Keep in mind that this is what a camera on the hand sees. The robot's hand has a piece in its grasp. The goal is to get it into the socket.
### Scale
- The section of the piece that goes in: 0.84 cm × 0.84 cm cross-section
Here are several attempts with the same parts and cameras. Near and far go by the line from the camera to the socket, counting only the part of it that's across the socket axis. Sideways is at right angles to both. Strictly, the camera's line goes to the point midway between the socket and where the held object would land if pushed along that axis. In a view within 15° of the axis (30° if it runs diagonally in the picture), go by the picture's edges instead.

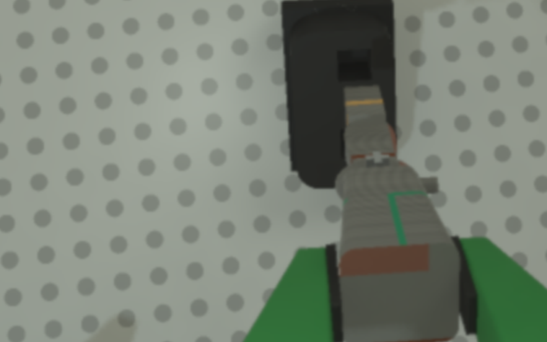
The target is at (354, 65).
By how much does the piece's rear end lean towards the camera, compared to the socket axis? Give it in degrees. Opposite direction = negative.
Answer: 0
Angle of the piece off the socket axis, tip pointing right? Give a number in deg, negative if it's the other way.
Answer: 0
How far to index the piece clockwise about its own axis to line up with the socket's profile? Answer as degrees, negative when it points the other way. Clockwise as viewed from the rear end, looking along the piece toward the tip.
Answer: 0
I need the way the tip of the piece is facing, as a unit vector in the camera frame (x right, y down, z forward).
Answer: [-0.05, -0.31, 0.95]
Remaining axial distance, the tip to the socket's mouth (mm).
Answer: 23.5 mm

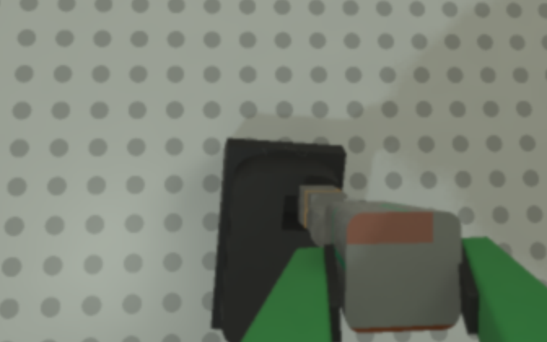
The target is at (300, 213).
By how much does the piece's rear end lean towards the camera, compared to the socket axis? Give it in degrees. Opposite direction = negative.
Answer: +9
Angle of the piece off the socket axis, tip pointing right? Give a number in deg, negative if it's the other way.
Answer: -7
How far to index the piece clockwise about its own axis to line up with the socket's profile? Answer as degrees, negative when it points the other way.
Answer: +3
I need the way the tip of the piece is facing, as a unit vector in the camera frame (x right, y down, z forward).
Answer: [-0.21, 0.06, 0.98]
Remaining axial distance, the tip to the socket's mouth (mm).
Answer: 4.4 mm

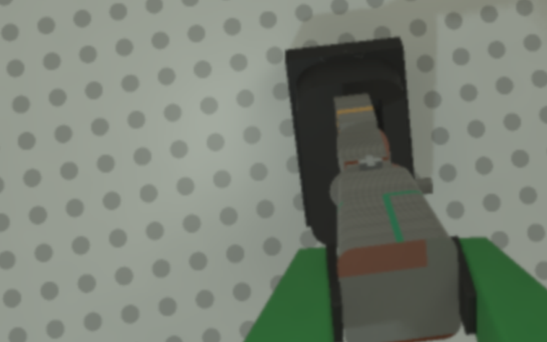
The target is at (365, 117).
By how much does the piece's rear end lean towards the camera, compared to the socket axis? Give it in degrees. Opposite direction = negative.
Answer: +2
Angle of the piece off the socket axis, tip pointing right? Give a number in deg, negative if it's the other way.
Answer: -2
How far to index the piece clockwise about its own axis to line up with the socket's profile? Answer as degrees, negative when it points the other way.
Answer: -1
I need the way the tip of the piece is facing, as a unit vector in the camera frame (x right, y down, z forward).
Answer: [-0.08, -0.28, 0.96]
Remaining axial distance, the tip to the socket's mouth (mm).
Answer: 6.3 mm

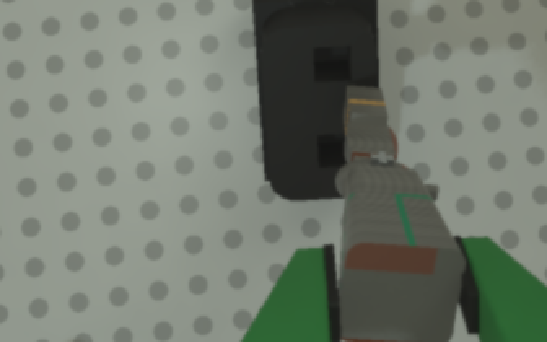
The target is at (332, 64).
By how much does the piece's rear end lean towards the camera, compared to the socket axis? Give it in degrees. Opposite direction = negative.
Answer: 0
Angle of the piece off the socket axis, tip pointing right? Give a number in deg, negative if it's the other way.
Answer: 0
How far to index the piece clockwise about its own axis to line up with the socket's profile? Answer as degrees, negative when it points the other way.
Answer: -9
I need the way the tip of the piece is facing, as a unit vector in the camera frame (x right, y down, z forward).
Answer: [-0.05, -0.31, 0.95]
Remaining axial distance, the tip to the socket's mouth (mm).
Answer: 0.7 mm

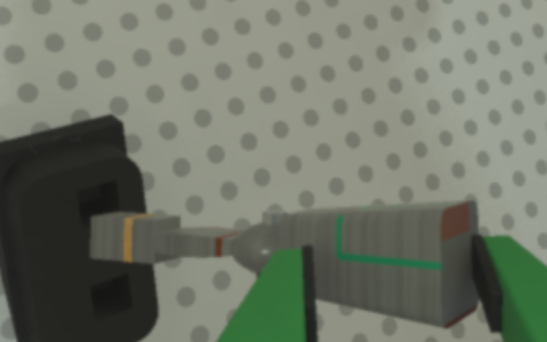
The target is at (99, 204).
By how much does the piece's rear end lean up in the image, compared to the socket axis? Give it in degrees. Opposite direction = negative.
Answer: +8
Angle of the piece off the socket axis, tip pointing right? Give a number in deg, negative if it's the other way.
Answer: -31
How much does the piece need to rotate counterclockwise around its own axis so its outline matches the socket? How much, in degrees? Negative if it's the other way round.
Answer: +18
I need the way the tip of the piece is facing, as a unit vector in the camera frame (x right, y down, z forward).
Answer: [-0.89, 0.05, 0.44]
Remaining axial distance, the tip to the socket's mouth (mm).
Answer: 14.2 mm

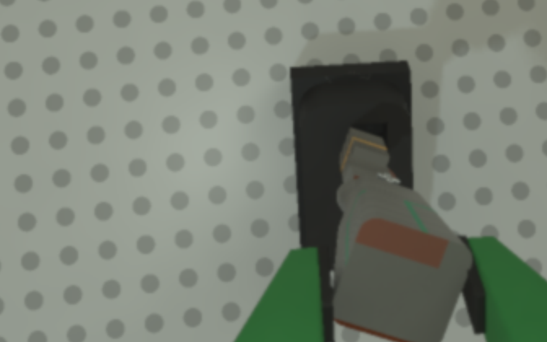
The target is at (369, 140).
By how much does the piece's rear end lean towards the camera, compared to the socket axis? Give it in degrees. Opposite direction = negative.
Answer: +9
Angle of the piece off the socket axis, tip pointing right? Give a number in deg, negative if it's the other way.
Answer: -2
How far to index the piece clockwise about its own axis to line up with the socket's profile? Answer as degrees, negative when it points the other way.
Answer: -22
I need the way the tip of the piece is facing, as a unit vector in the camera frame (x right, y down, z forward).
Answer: [-0.06, -0.14, 0.99]
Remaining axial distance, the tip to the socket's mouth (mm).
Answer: 2.2 mm

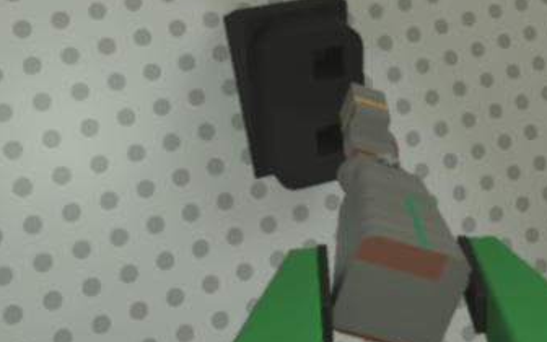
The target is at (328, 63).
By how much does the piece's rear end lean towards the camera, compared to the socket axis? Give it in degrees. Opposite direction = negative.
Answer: +14
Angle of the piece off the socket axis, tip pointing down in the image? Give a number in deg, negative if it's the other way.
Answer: -15
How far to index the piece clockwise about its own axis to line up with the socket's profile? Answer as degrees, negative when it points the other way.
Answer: -22
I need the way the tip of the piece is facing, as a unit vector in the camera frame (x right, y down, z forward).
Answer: [-0.05, -0.31, 0.95]
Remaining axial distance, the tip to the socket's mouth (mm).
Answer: 31.1 mm

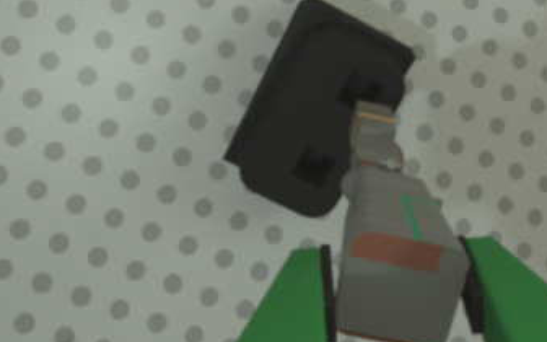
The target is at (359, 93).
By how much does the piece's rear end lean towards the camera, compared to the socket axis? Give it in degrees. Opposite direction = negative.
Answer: +2
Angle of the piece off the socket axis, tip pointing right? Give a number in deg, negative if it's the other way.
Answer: +2
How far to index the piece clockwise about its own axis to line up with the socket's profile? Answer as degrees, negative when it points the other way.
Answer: +17
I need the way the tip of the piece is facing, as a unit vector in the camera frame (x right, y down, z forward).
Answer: [-0.03, -0.25, 0.97]
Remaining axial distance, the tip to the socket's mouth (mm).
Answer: 8.4 mm
